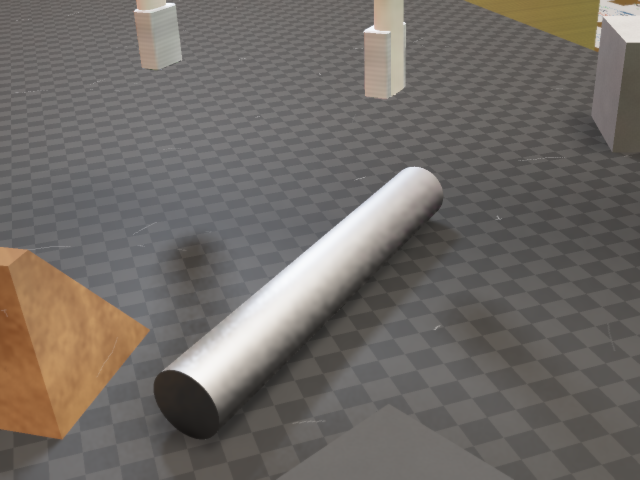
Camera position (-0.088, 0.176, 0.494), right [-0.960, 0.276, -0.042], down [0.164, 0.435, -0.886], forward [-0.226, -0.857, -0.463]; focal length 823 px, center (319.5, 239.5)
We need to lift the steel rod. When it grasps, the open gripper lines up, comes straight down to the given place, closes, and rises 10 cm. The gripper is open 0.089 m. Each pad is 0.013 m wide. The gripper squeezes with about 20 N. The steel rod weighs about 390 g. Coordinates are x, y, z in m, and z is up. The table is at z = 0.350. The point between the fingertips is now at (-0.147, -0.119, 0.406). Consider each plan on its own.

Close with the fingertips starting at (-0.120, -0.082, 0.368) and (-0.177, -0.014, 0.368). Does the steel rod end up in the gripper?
No

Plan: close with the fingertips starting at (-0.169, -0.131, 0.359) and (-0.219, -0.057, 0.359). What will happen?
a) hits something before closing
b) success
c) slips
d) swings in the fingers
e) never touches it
d

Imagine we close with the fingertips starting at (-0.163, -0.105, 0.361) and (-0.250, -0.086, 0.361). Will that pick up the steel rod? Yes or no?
No

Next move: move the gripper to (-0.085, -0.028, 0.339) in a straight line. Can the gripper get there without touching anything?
No.

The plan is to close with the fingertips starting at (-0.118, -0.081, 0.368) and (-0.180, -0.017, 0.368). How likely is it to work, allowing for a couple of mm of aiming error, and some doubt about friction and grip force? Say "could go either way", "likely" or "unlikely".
unlikely

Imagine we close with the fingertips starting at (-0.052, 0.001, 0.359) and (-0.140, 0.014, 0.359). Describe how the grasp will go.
It slips out as the fingers close.

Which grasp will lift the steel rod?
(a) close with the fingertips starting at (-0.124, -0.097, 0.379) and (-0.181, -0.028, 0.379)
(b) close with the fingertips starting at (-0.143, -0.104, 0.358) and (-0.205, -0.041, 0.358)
(b)

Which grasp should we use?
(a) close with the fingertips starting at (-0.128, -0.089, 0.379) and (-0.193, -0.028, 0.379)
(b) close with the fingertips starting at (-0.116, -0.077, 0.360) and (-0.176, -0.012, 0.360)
(b)

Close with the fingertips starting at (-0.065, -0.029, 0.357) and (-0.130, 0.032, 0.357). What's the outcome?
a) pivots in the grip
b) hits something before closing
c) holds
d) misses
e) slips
b

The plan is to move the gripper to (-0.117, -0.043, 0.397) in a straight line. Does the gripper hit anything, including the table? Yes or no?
No

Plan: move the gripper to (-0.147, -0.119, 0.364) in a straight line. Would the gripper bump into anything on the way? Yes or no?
Yes

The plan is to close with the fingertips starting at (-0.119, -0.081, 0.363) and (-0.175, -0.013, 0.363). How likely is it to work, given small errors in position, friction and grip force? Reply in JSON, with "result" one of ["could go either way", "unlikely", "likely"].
{"result": "could go either way"}
